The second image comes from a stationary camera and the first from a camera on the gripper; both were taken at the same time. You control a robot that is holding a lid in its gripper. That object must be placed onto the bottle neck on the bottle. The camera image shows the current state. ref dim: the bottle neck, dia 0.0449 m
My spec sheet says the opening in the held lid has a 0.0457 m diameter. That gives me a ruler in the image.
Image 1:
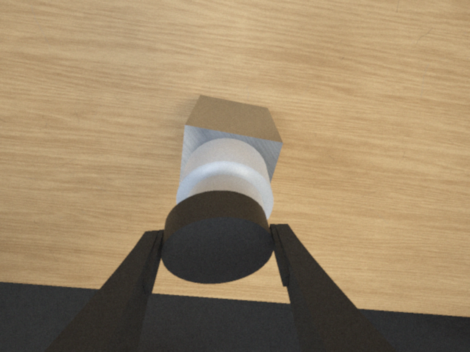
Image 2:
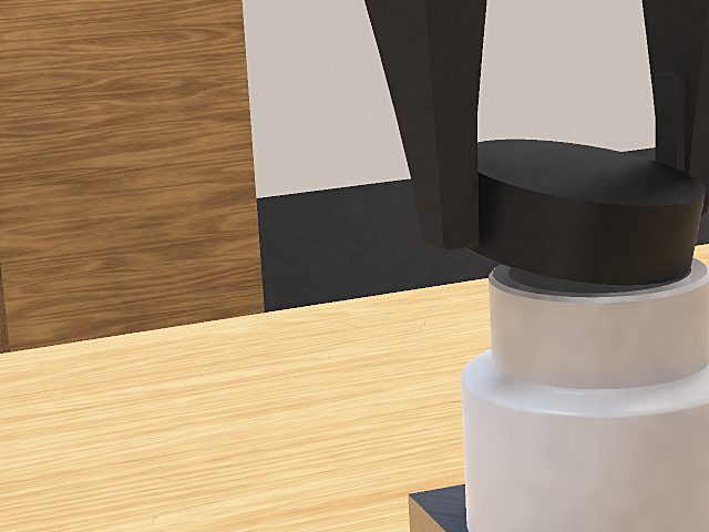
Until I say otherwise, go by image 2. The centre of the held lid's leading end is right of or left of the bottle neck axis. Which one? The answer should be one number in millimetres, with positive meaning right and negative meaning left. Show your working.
Leading end at (568, 245), bottle neck at (598, 270)
Gap along the axis ≈ 4.8 mm
Pushed straight on, it lands at (569, 267)
Its miss has a component of 29.4 px left
Scale that way ≈ 4.96 px/mm
Offset = 29.4 / 4.96 = 5.9 mm
So: -5.9

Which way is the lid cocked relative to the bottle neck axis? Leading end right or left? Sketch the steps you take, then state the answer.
Leading end at (568, 245)
10 mm back along its center line: (576, 198)
If it were straight, that would be at (567, 197)
The difference has a component of 9.0 px right
At about 4.98 px/mm, that's 9.0 / 4.98 = 1.8 mm
Its tail end leans asin(1.8 / 10) = 10° that way, so its leading end points left
So: left

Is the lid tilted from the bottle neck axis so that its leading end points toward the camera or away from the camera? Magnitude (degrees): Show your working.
If it were straight, the lid would be seen about 77° from end-on
It's seen about 74° from end-on
Its tail end leans 77 - 74 = 3° toward the camera, so its leading end points away from the camera
So: away, 3°

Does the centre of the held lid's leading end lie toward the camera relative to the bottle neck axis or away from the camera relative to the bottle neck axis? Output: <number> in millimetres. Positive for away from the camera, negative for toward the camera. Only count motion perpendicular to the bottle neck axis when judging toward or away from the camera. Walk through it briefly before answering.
Image 2: leading end at (568, 245), bottle neck at (598, 270)
Image 1: leading end at (216, 227), bottle neck at (223, 229)
Let g be the gap along the axis, d the offset away from image 2's camera, and s the offset to the right in image 2
s ≈ -5.9 mm
In image 2 it looks 5.2 mm out along the axis: 0.97 g + 0.24 d = 5.2
In image 1 it looks -0.8 mm out along the axis: 0.67 g - 0.61 d + 0.41 s = -0.8
Solving: g = 4.7 mm, d = 2.5 mm
So: +2.5
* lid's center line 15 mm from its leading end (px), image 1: (218, 253)
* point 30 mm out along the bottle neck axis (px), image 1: (221, 278)
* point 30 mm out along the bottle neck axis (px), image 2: (596, 123)
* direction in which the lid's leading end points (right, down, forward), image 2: [-0.12, 0.95, 0.30]
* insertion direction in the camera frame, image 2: [0.06, 0.97, 0.23]
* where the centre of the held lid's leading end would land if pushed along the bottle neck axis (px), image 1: (217, 220)

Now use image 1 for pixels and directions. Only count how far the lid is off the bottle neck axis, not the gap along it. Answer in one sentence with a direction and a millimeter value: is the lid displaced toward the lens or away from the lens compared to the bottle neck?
It is displaced 5.3 mm toward the lens.

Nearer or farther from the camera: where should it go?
farther
